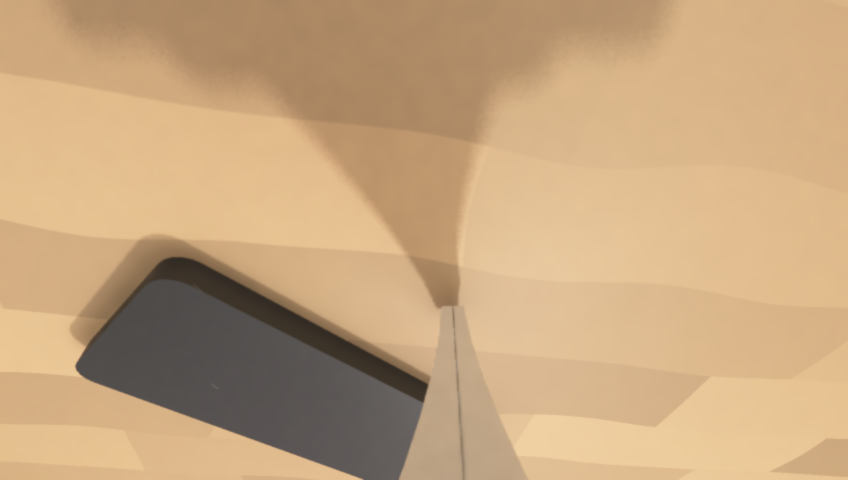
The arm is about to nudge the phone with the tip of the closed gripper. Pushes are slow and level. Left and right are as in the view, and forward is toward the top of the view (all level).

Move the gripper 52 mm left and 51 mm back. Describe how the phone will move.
It slides along with almost no turn.

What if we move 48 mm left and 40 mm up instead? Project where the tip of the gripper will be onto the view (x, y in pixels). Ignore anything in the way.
(272, 438)
